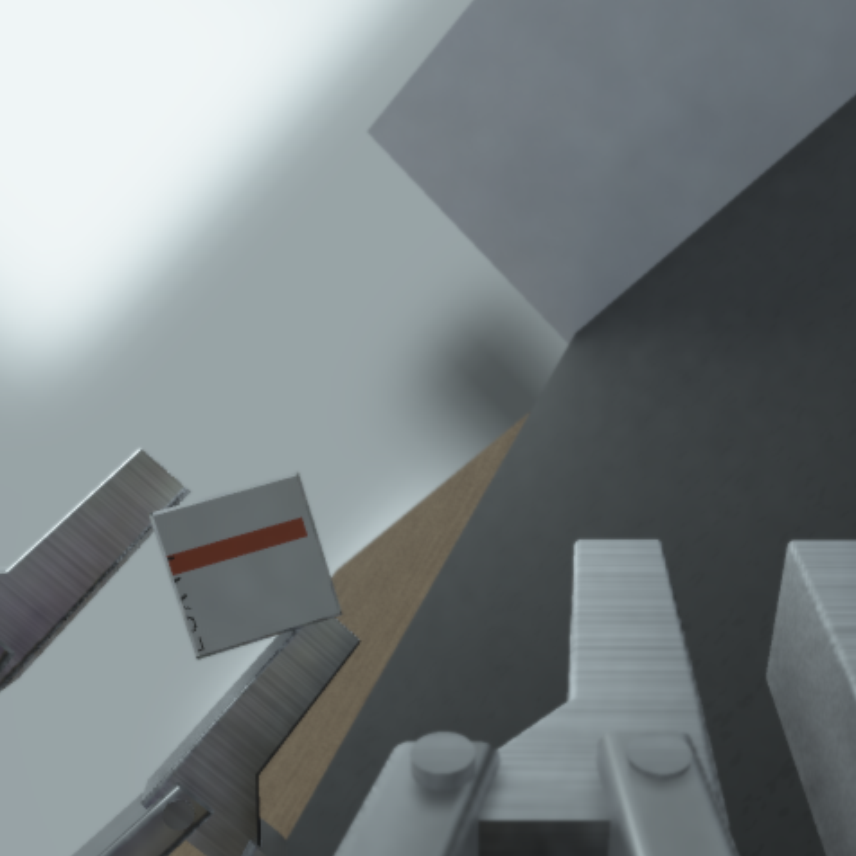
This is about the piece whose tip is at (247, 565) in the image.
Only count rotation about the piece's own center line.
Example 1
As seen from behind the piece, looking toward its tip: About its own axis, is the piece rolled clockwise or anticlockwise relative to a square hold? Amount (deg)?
31 degrees anticlockwise
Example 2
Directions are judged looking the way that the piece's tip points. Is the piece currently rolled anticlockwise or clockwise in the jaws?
anticlockwise
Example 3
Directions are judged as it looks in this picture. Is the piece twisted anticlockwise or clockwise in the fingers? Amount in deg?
31 degrees clockwise
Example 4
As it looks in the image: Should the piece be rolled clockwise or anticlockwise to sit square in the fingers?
anticlockwise
